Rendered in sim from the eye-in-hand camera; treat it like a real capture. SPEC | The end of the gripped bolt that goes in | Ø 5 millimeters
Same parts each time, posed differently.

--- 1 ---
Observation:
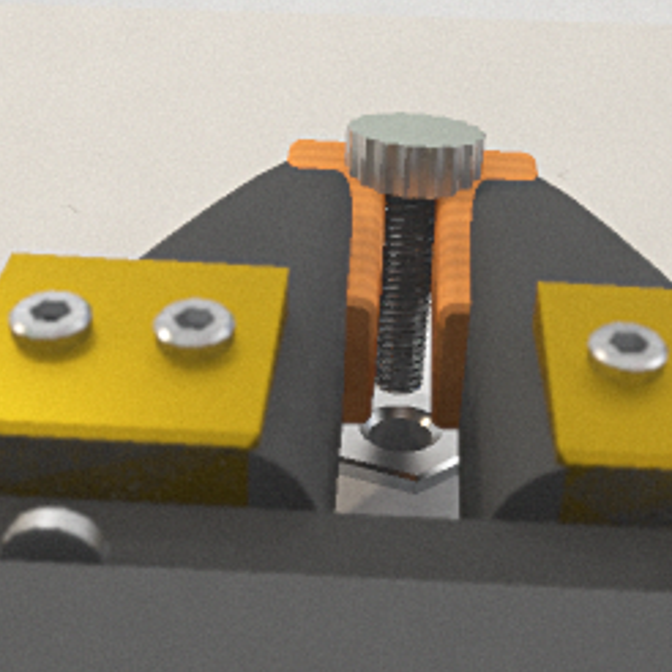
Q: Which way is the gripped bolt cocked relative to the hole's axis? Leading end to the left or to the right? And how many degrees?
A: 0 degrees

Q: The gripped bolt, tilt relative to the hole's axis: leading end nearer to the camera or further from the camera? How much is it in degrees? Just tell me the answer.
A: nearer, 6 degrees
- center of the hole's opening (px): (401, 427)
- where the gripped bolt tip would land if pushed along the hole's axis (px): (395, 406)
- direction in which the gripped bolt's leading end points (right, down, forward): [-0.08, 0.92, 0.38]

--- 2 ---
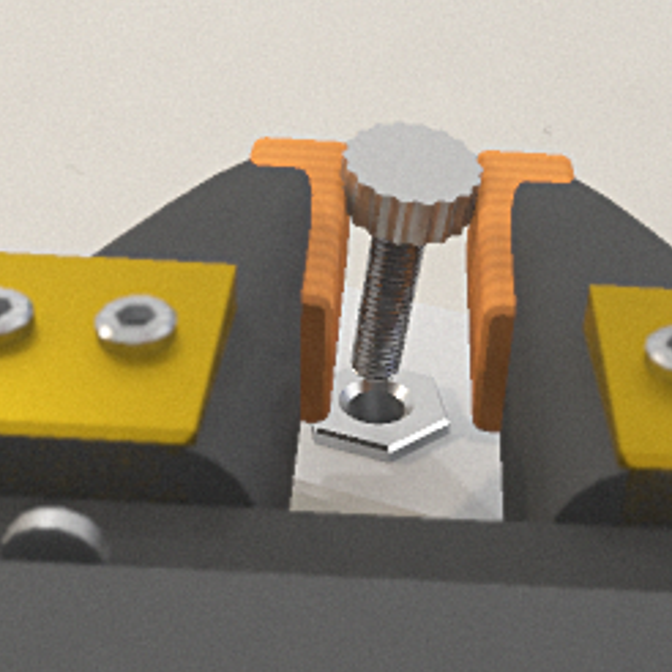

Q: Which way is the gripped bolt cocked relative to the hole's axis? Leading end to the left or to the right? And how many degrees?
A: left, 6 degrees

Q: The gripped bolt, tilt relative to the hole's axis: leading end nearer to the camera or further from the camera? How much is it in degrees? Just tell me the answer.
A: further, 9 degrees
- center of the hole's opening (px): (376, 401)
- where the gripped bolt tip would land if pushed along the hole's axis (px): (372, 409)
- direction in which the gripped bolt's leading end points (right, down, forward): [-0.16, 0.74, 0.65]

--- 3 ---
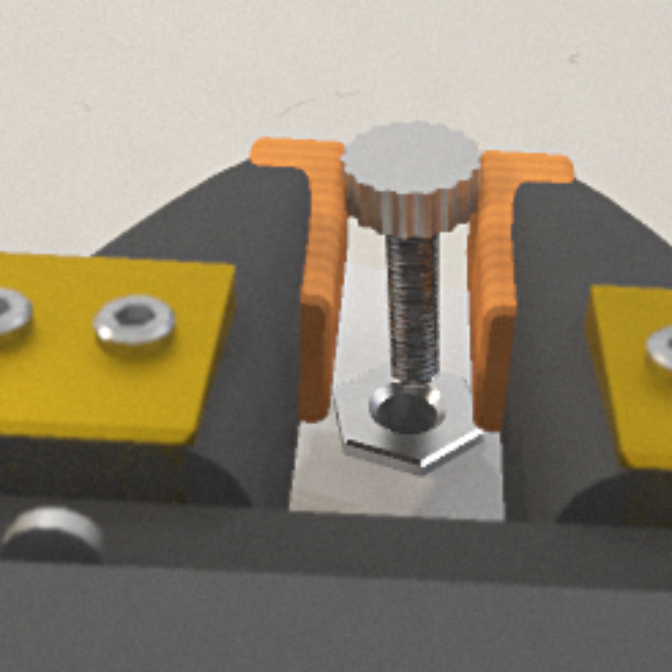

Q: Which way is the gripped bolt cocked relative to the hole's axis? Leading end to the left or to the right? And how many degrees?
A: right, 4 degrees

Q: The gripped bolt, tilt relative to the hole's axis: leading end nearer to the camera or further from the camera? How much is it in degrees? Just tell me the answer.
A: 0 degrees
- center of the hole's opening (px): (407, 407)
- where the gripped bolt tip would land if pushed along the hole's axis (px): (412, 394)
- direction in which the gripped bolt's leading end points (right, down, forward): [0.01, 0.78, 0.62]

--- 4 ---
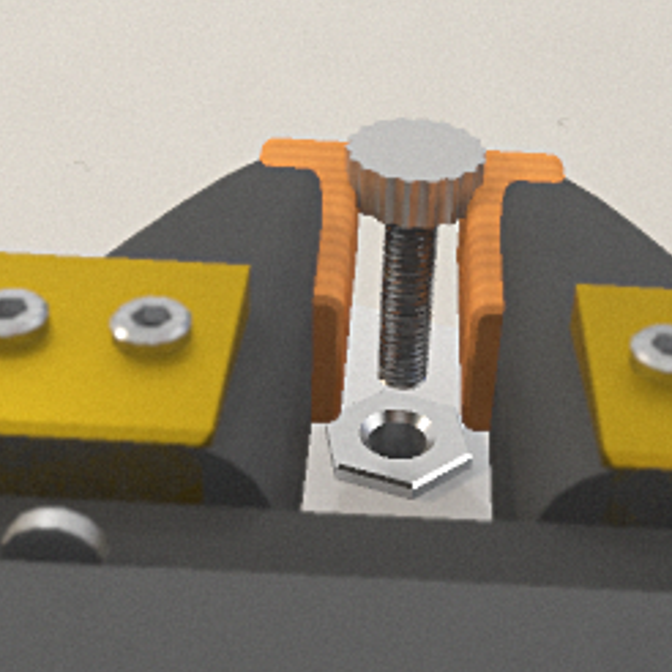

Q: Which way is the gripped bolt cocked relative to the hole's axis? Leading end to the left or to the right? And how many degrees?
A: 0 degrees

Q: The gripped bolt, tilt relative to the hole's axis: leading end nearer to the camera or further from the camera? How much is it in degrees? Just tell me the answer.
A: 0 degrees
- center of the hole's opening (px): (398, 433)
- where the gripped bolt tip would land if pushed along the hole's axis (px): (398, 433)
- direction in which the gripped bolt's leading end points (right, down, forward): [-0.06, 0.83, 0.56]

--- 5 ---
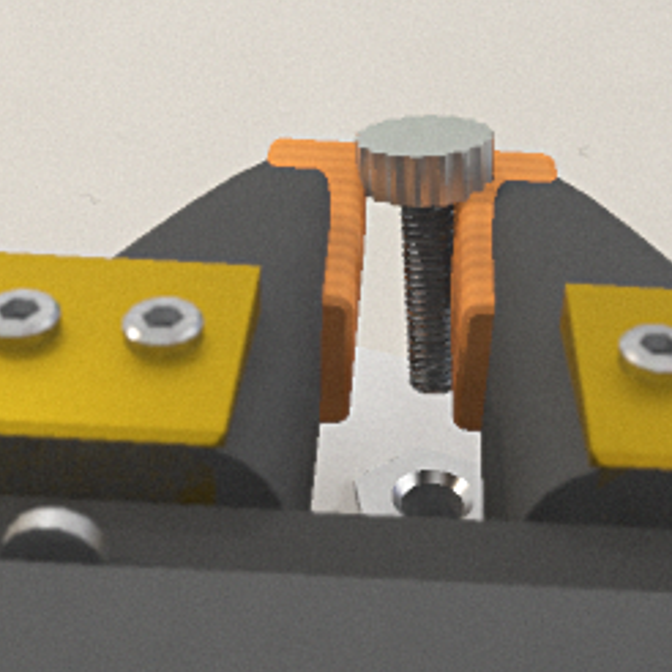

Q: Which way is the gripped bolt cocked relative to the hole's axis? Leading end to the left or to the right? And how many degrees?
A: right, 6 degrees

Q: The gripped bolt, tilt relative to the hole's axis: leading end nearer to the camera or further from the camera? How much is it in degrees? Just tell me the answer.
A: nearer, 8 degrees
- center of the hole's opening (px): (433, 497)
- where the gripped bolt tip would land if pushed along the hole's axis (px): (429, 446)
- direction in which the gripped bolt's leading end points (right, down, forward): [0.04, 0.90, 0.43]

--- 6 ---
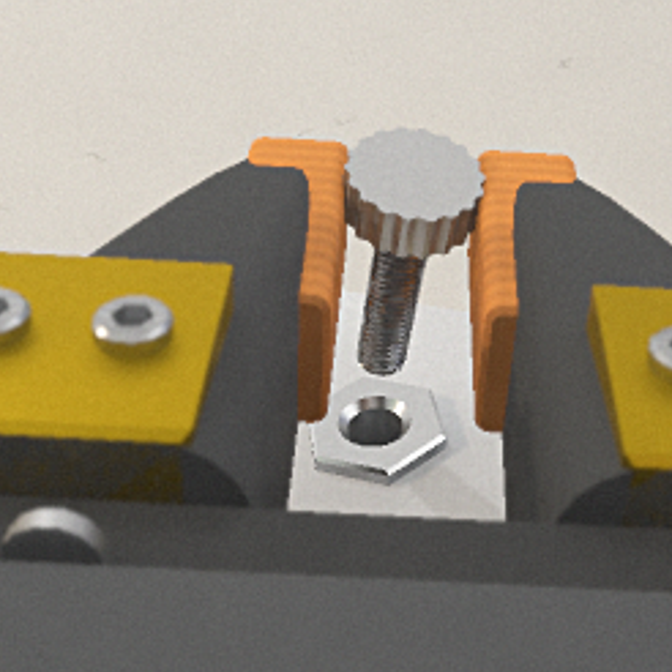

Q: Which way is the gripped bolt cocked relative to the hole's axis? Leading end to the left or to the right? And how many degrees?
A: left, 10 degrees

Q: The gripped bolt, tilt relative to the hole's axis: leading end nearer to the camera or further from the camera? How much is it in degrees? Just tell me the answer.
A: further, 10 degrees
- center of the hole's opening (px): (374, 421)
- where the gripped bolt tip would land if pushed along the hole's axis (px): (386, 425)
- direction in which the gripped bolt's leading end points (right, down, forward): [-0.15, 0.68, 0.72]

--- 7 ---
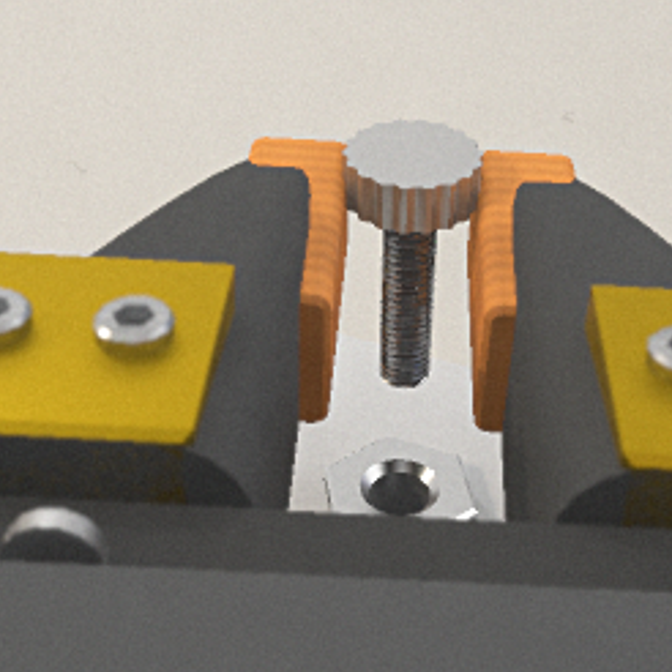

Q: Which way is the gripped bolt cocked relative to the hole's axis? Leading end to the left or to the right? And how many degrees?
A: right, 1 degree

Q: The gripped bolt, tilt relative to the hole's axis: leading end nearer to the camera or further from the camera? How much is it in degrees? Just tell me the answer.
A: 0 degrees
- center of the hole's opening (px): (400, 486)
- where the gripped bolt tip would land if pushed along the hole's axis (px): (400, 435)
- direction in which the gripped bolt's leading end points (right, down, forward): [-0.04, 0.80, 0.60]

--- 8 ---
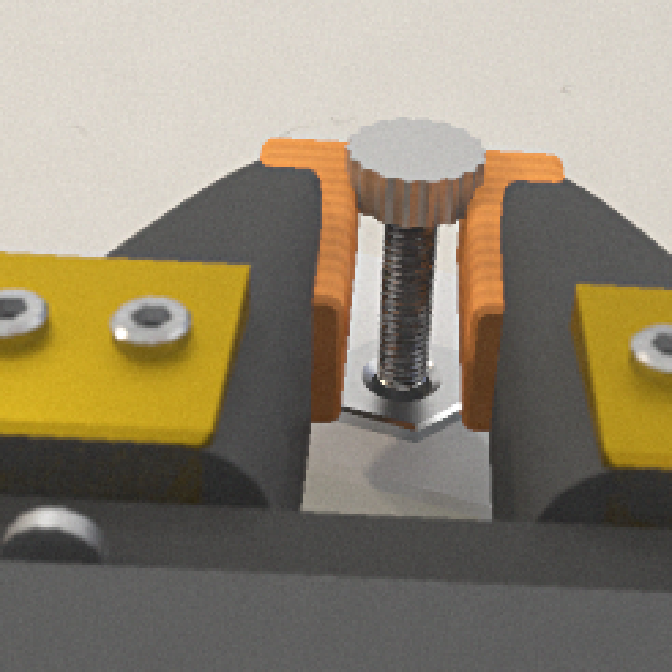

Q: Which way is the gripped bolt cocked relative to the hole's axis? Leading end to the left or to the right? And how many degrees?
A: 0 degrees

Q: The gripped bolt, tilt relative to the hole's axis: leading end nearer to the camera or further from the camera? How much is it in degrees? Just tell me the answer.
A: 0 degrees
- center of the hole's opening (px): (401, 376)
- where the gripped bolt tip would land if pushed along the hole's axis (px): (401, 377)
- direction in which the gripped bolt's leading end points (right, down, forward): [-0.06, 0.83, 0.56]
